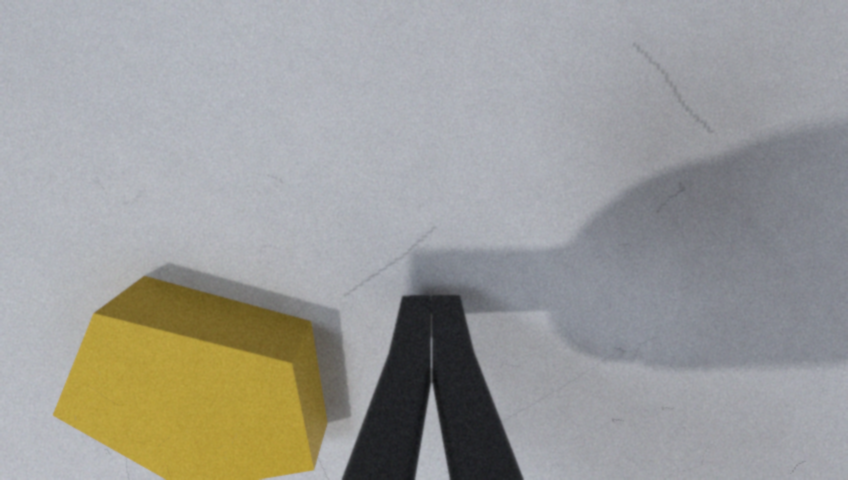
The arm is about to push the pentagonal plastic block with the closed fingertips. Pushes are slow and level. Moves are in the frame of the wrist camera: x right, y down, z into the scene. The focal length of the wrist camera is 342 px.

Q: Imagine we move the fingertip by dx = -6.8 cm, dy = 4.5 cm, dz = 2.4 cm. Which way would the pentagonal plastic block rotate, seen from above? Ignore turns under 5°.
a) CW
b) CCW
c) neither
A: a

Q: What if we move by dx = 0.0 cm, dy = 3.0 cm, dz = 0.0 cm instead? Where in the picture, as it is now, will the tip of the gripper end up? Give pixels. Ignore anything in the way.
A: [431, 420]

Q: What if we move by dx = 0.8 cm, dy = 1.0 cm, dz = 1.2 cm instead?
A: [456, 335]
